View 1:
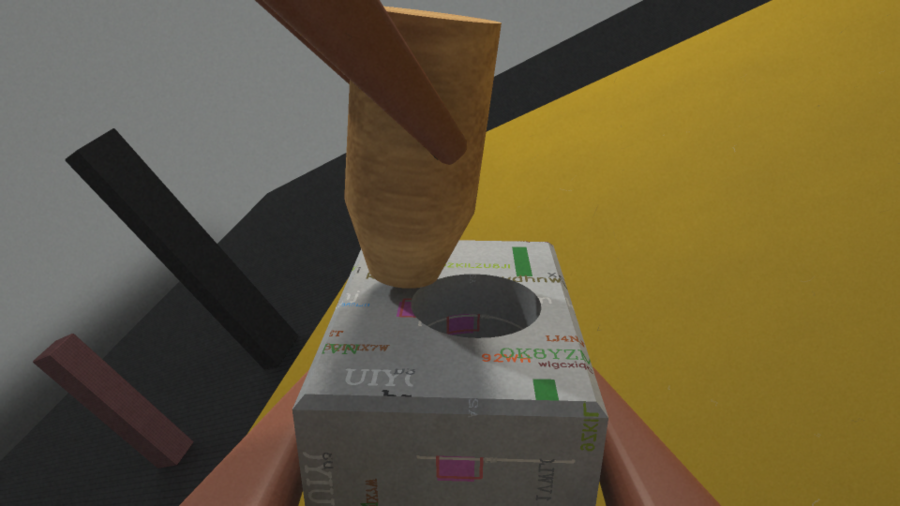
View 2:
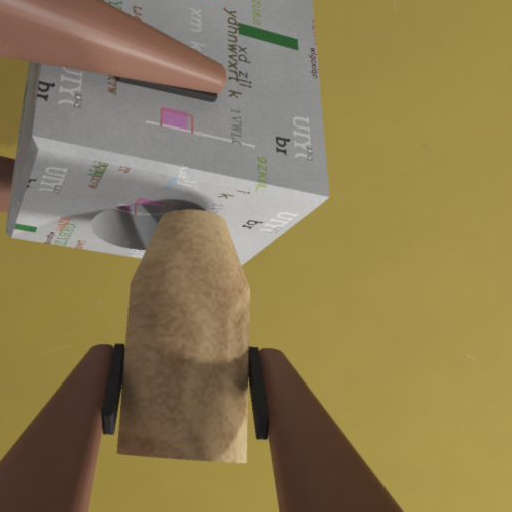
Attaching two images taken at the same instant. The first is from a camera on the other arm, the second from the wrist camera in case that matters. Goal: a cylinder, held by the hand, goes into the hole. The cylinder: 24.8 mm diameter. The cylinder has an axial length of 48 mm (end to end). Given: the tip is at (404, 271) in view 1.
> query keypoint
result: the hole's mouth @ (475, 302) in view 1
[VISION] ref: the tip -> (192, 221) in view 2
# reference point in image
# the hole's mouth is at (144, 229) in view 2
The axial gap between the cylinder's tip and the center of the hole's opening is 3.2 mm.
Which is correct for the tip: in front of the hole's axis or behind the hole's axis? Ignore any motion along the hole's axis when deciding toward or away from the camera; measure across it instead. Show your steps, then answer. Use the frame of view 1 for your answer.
View 1: tip at (404, 271), hole at (475, 302)
View 2: tip at (192, 221), hole at (144, 229)
Let g be the gap along the axis, d the offset away from view 1's camera, and s the offset to the right in view 1
s ≈ -14.1 mm
In view 1 it looks 5.8 mm out along the axis: 0.87 g + 0.49 d + 0.03 s = 5.8
In view 2 it looks 10.3 mm across the axis (right is positive): 0.97 d - 0.24 s = 10.3
Solving: g = 3.1 mm, d = 7.1 mm
=> behind

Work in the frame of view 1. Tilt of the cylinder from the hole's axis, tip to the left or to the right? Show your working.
Tip at (404, 271)
30 mm back along its center line: (417, 123)
If it were straight, that would be at (399, 122)
The difference has a component of 18.4 px to the right
At about 5.56 px/mm, that's 18.4 / 5.56 = 3.3 mm
Its back end leans asin(3.3 / 30) = 6° that way, so its tip points to the left
=> left
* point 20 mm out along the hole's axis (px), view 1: (478, 204)
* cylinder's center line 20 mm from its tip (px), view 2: (188, 312)
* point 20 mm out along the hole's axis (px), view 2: (140, 310)
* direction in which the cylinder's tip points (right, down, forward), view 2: [0.07, -0.95, 0.29]
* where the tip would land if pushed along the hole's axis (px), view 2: (193, 207)
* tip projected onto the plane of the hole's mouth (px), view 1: (404, 285)
